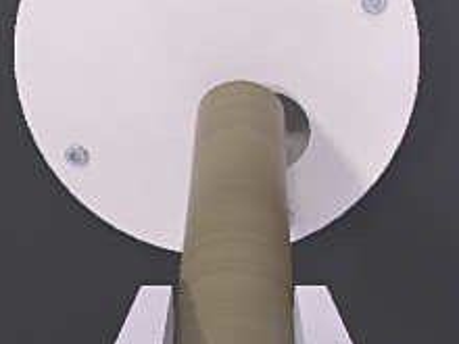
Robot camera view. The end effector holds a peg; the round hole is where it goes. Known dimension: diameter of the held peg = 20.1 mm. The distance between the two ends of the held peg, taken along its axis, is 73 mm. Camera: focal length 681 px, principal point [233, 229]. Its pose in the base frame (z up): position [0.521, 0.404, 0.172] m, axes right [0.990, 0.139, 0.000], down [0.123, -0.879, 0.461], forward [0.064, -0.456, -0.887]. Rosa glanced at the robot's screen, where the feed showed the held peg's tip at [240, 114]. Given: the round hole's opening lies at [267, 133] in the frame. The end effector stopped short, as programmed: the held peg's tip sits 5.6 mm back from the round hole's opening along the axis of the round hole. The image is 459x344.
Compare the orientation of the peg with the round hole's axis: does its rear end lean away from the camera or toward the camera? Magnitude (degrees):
away, 18°
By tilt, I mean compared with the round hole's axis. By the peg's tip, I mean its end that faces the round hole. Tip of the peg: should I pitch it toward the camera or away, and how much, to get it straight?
Away, 18°
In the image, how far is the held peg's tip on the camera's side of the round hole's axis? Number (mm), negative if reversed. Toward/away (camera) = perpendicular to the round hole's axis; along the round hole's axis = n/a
7.1
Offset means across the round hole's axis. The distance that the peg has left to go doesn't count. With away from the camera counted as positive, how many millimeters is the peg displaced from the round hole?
-7.1 mm
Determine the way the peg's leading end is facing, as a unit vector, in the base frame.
[-0.02, 0.32, -0.95]
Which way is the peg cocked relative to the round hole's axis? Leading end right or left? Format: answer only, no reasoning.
right
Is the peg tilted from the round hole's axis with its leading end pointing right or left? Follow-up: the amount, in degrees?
right, 3°
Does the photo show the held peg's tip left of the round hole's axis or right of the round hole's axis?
left
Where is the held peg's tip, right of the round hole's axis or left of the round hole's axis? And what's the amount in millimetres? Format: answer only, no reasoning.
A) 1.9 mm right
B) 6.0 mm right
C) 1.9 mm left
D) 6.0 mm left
D
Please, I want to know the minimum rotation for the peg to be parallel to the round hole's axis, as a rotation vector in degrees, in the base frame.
[-19, -1, 0]
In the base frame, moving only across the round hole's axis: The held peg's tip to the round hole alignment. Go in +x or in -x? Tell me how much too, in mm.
+x, 7.5 mm
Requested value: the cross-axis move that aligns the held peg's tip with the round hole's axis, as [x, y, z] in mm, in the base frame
[7.5, -5.5, 0.0]
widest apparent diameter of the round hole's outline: 85 px
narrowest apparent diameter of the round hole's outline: 80 px
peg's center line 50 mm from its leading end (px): [235, 284]
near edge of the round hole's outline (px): [264, 92]
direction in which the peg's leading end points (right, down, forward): [0.02, -0.72, 0.69]
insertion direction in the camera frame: [0.00, -0.46, 0.89]
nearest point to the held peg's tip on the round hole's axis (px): [268, 141]
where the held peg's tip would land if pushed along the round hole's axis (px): [240, 107]
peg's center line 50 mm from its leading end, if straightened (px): [243, 209]
